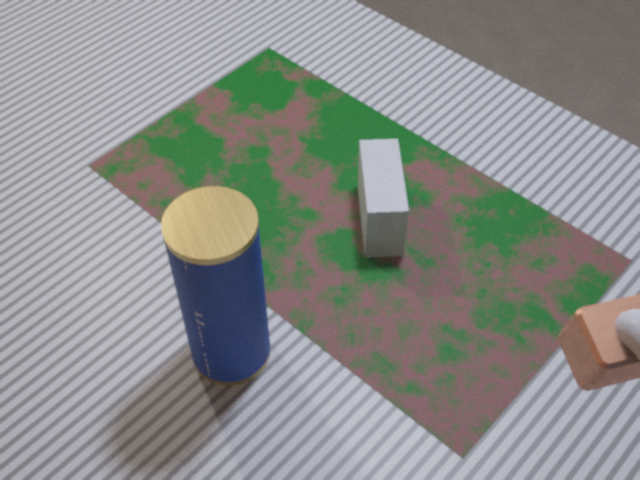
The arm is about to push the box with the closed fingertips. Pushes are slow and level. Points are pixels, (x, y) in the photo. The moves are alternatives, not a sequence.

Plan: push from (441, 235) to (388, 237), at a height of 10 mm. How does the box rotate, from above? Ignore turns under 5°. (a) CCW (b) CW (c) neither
b

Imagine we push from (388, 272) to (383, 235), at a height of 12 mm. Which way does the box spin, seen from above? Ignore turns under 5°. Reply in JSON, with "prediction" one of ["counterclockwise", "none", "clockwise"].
{"prediction": "none"}
